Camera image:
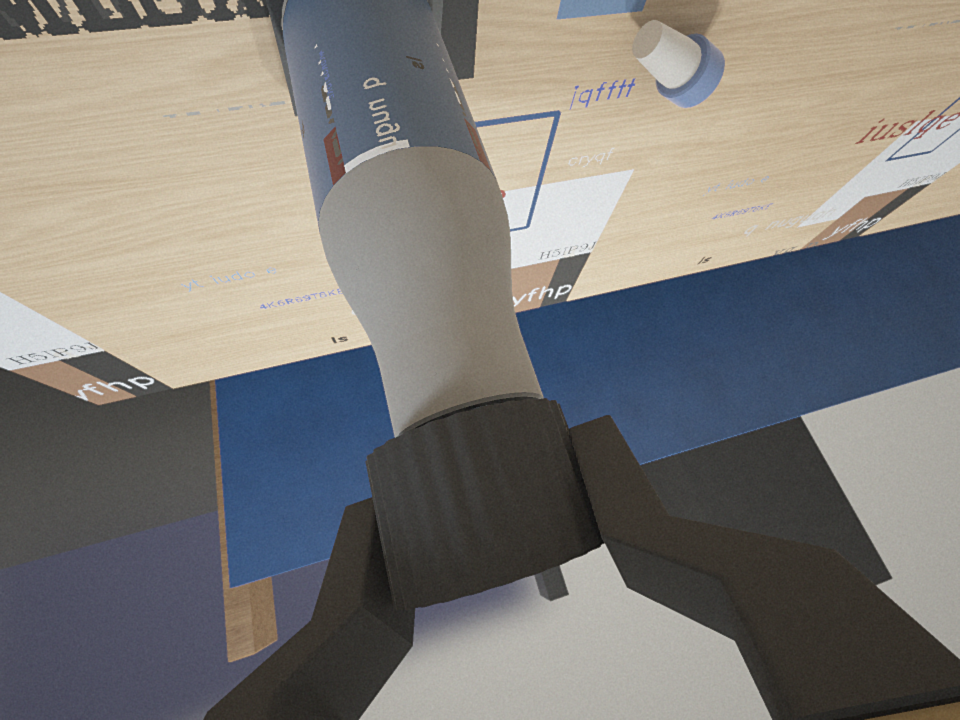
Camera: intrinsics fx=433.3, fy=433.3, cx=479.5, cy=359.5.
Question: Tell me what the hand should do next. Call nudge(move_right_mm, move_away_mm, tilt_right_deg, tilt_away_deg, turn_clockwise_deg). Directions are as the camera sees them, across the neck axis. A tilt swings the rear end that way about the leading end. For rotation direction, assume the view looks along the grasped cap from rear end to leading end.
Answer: nudge(2.1, 8.0, 0, 0, 0)

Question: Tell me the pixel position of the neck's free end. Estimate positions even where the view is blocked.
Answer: [472, 425]

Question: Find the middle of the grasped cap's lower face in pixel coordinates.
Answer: [465, 436]

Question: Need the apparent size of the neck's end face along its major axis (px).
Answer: 148

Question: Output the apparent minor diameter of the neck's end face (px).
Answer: 32

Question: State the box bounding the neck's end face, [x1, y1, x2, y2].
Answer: [400, 396, 541, 448]

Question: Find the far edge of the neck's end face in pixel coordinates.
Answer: [475, 438]

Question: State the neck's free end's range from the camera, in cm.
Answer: 10.5 cm

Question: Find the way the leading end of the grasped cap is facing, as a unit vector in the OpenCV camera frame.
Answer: [-0.28, -0.89, 0.35]

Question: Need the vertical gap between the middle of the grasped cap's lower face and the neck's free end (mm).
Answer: 3.8

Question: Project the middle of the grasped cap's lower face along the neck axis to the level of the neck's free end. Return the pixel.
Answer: [461, 420]
